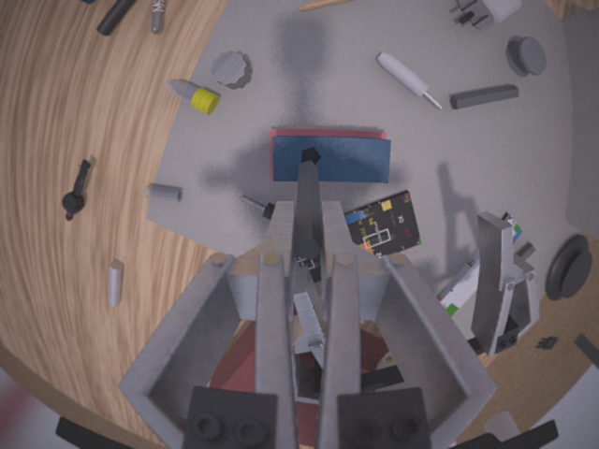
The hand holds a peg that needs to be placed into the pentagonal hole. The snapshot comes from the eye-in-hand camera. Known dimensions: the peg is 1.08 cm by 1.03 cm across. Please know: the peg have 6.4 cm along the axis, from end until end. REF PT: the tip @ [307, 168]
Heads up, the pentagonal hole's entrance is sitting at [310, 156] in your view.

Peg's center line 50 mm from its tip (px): [307, 226]
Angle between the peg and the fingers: 0°
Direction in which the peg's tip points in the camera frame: [0.01, -0.62, 0.79]
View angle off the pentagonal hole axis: 6°
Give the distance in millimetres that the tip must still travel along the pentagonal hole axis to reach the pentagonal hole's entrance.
Unclear from nearly end-on: about 0 to 12 mm. A side view would help.
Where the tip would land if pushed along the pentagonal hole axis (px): [307, 168]
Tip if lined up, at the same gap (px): [310, 157]
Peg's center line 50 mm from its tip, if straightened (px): [309, 188]
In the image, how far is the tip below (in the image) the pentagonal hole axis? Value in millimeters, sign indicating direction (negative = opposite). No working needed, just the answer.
7
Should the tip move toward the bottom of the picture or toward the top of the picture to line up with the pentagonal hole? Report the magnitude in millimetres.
Up, 7 mm
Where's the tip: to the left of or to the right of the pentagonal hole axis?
Left
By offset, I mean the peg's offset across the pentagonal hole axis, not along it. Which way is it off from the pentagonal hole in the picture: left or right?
Left
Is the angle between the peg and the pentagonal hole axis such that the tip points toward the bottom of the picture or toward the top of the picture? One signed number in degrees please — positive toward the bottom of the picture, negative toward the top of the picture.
-19
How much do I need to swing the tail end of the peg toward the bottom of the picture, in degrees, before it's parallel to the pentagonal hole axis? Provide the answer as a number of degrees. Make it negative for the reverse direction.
-19
